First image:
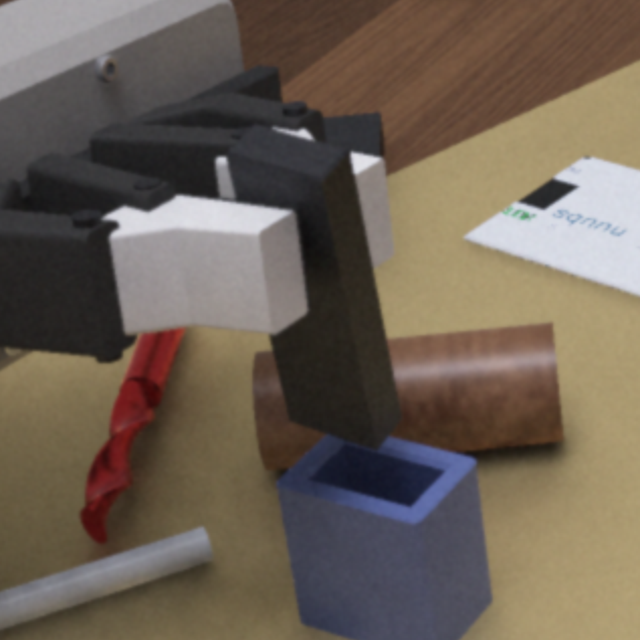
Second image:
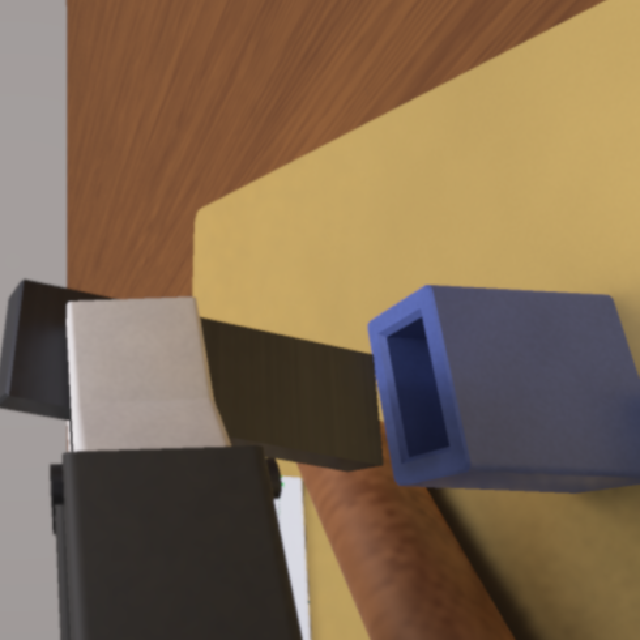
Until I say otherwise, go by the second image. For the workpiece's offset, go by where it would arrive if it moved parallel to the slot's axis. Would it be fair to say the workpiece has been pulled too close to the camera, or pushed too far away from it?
pulled

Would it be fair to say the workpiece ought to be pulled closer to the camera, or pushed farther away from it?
pushed

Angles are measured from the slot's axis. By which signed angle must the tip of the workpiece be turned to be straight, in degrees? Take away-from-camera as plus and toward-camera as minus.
-9°

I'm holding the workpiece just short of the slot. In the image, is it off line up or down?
down

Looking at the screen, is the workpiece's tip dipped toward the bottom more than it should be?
Yes

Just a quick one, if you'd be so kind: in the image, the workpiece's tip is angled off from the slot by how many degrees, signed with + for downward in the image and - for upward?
+8°
